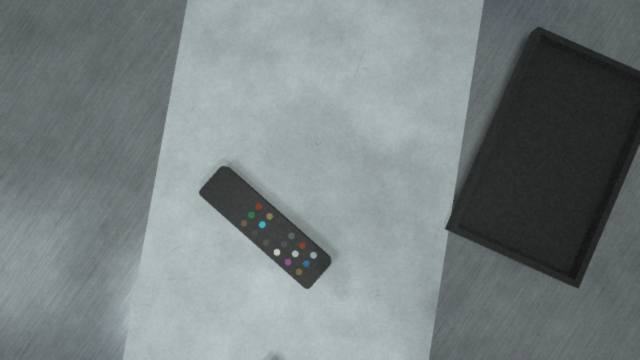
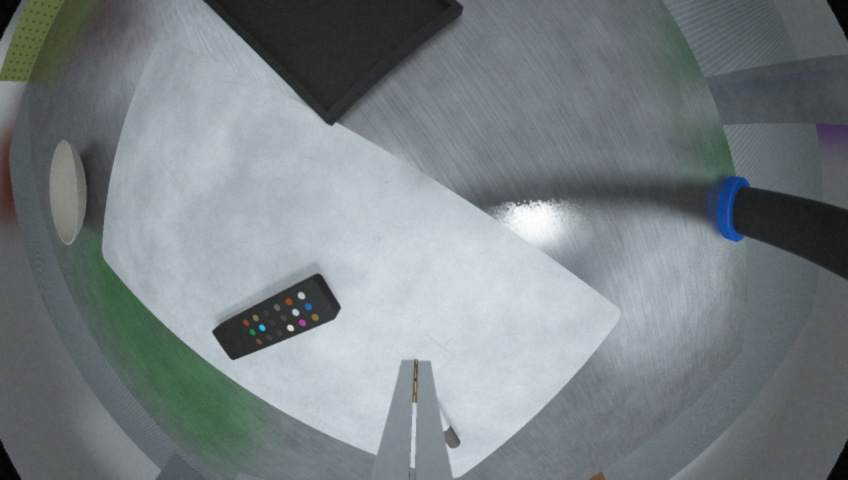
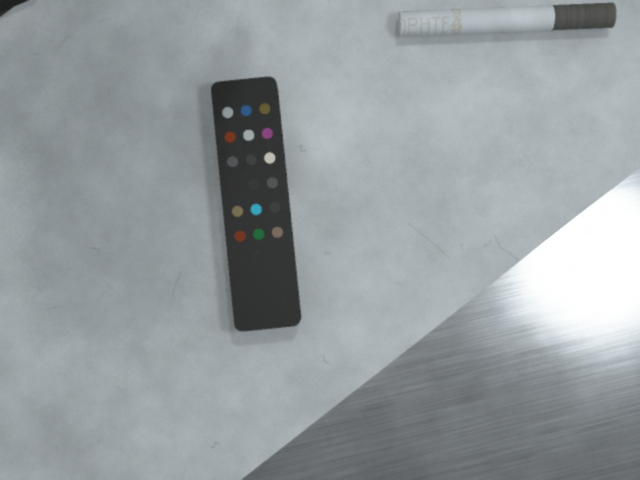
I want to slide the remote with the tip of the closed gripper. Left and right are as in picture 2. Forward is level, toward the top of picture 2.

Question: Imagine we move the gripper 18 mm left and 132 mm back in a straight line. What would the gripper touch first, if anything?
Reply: Nothing
